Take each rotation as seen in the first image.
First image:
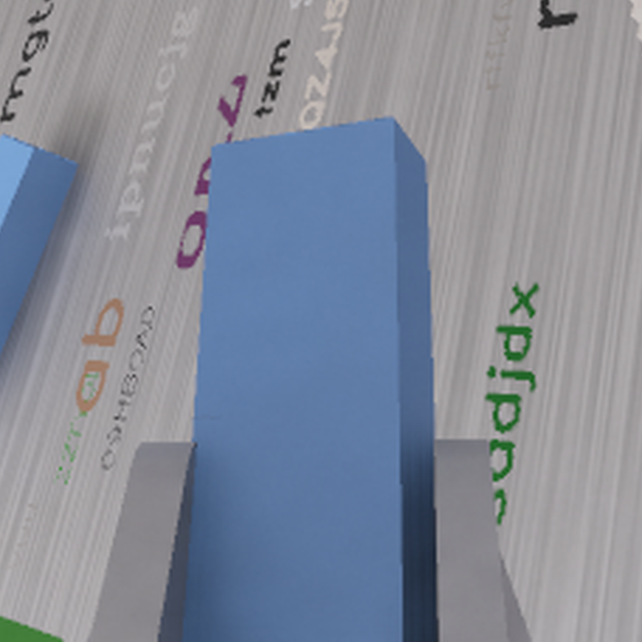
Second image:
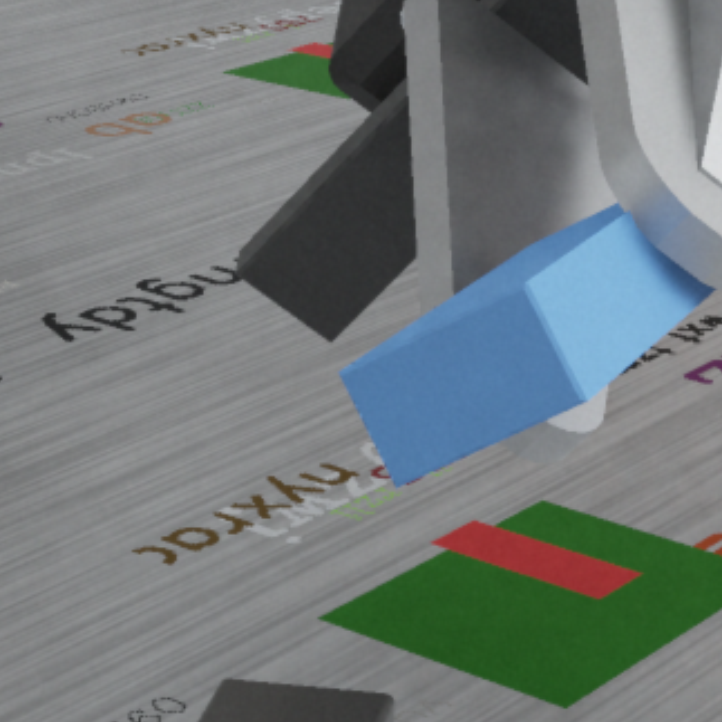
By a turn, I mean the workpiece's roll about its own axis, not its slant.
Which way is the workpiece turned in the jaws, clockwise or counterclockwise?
counterclockwise
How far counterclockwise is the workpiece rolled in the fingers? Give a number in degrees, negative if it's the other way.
16.9
